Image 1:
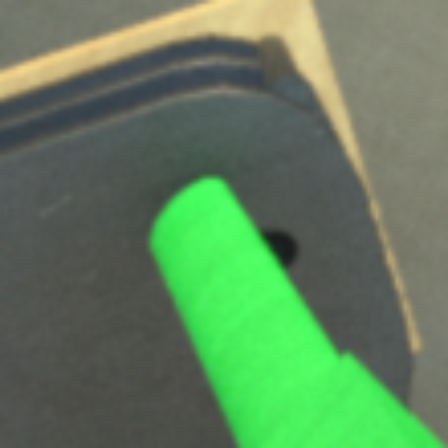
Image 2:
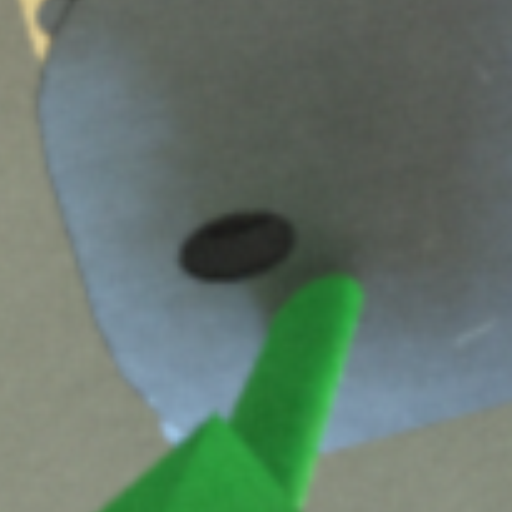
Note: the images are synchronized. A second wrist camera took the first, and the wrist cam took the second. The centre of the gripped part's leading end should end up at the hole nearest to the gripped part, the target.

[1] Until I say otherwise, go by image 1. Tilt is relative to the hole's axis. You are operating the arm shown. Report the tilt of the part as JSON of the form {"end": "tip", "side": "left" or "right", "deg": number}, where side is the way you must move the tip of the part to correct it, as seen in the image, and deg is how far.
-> {"end": "tip", "side": "right", "deg": 10}
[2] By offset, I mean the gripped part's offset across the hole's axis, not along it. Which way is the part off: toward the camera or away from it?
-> Toward the camera, 7 mm.
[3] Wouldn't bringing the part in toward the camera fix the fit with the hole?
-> No
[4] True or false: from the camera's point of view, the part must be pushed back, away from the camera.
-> True
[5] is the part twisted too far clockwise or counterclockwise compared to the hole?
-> counterclockwise
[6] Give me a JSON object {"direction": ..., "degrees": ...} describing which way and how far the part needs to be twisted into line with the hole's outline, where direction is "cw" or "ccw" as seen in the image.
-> {"direction": "cw", "degrees": 26}
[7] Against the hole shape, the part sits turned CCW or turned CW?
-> CCW
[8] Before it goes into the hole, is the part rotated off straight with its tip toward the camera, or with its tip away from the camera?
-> It's rotated with its tip toward the camera.
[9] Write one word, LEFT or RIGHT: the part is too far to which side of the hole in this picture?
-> LEFT
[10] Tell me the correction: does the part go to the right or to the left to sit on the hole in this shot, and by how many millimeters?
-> To the right, 7 millimeters
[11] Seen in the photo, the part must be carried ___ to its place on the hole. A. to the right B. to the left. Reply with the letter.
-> A
